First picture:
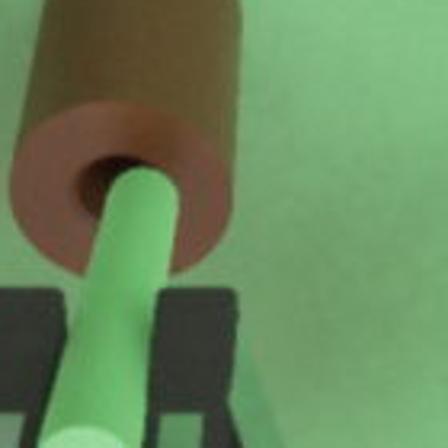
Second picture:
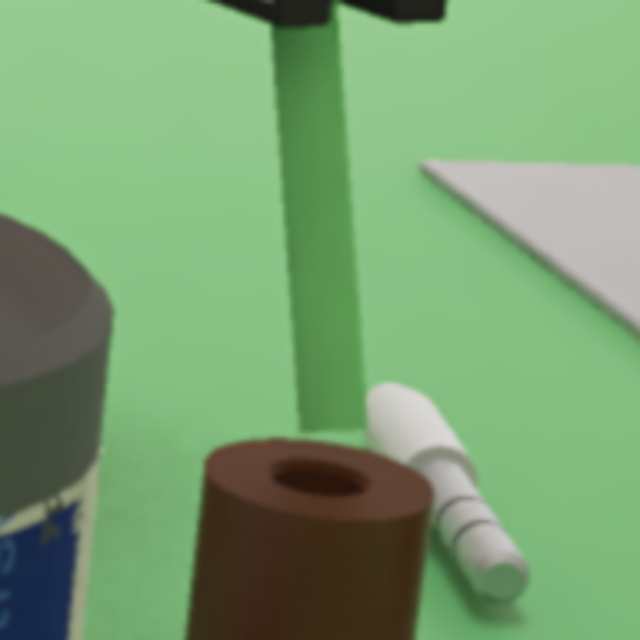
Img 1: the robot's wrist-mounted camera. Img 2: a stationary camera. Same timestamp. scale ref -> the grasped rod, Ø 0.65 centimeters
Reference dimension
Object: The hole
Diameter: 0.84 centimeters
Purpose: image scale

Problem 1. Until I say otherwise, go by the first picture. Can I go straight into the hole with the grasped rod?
No. Swing the grasped rod's back end 20.9° away from the camera, pivoting on its tip. Shift the grasped rod 2.2 mm left and 2.3 mm away from the camera. Then guide it straight in.
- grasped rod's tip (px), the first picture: (143, 202)
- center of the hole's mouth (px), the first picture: (120, 196)
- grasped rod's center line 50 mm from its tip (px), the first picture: (103, 383)
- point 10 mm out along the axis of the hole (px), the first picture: (112, 260)
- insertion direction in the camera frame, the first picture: [0.00, -0.60, 0.80]
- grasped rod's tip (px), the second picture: (333, 431)
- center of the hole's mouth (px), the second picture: (318, 477)
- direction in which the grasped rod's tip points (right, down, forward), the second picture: [0.05, 0.99, -0.09]
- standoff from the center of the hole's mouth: 3.7 mm
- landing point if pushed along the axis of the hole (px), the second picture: (329, 468)
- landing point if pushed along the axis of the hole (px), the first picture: (145, 179)
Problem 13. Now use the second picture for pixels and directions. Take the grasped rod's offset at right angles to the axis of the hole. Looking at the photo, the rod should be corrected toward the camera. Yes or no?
Yes
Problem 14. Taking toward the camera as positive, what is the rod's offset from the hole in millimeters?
-3.0 mm
